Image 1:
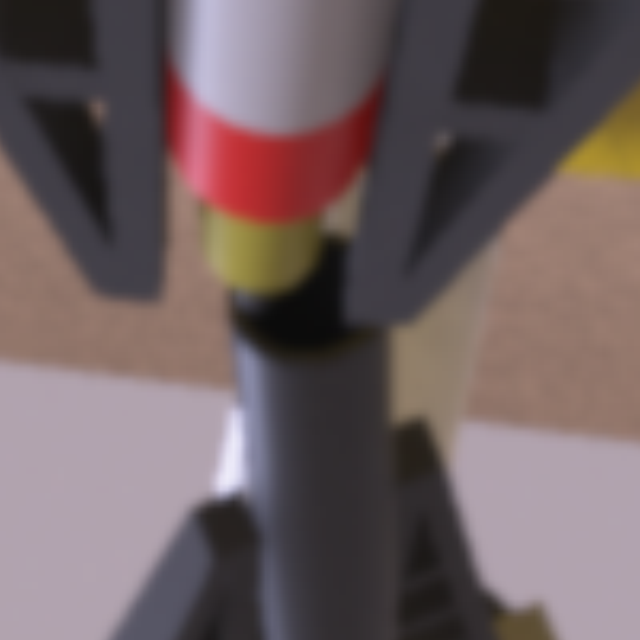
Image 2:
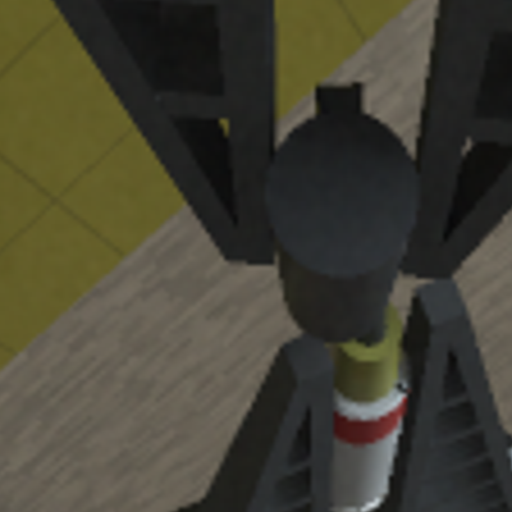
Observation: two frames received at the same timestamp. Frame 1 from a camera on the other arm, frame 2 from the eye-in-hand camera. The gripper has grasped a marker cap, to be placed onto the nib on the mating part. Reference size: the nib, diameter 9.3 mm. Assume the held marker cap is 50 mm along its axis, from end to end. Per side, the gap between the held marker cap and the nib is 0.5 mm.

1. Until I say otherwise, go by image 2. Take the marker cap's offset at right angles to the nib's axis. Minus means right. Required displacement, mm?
-4.3 mm
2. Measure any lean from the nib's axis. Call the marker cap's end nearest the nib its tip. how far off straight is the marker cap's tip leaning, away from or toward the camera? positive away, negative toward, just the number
+16°
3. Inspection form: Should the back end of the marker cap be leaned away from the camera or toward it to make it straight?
The back end should be leaned 16° away from the camera.
